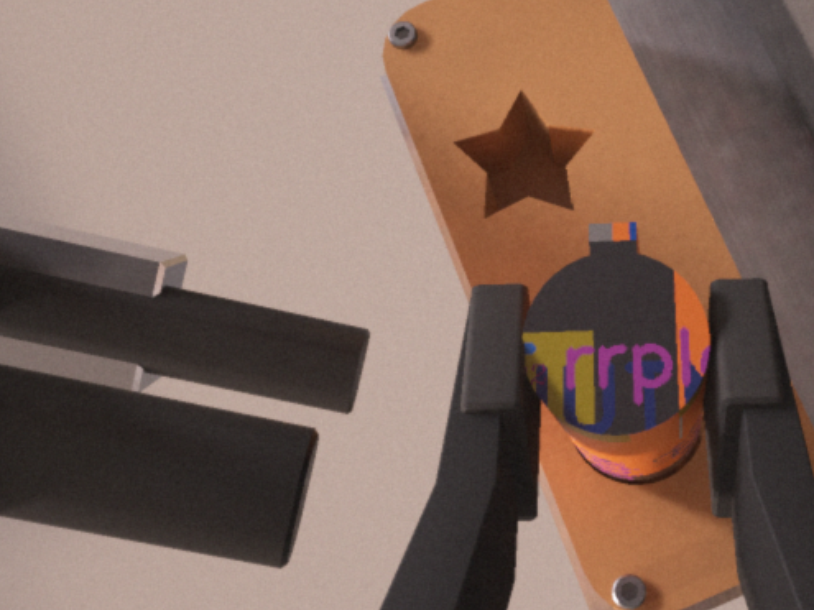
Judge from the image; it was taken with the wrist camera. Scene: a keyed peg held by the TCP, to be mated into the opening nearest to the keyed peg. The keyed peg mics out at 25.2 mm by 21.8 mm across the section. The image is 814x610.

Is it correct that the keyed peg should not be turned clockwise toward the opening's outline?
Yes

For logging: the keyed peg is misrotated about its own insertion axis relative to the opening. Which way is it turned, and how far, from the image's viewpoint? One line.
clockwise 22 degrees

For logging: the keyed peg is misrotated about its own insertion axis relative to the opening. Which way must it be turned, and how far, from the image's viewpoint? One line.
counterclockwise 22 degrees

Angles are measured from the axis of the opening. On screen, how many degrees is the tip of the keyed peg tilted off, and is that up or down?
2°, up

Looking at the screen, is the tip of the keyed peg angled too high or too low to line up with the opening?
Too high

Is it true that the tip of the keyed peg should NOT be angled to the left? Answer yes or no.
no
